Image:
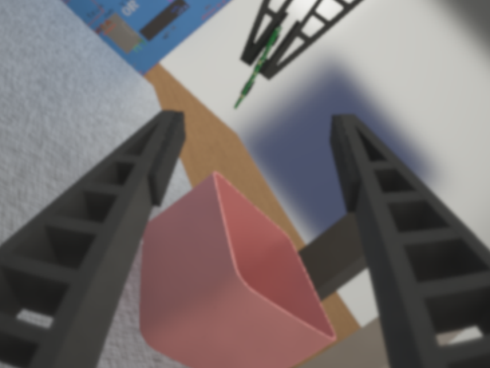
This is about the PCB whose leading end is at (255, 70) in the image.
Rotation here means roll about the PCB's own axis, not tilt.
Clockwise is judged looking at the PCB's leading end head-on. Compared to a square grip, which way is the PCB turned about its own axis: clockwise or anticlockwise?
anticlockwise
